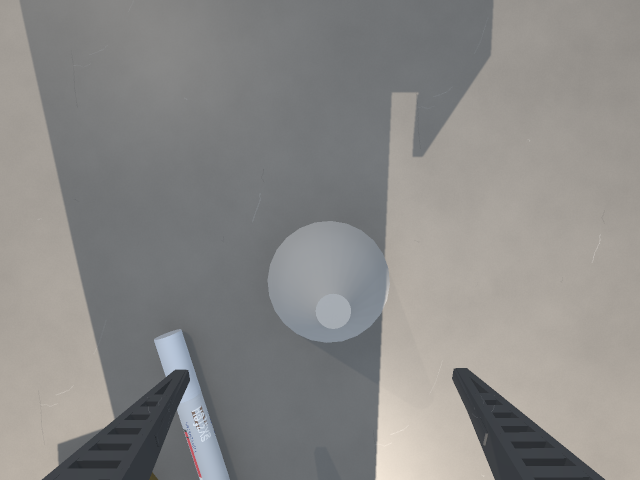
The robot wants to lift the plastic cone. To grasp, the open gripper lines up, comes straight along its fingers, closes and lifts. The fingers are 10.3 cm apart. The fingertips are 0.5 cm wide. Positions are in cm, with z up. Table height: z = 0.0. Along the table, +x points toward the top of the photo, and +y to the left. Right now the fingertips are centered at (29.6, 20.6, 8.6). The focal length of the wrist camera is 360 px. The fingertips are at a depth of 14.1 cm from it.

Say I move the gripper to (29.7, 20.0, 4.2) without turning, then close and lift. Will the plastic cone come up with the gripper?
No

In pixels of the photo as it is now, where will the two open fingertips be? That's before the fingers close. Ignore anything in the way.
(232, 337) and (432, 336)
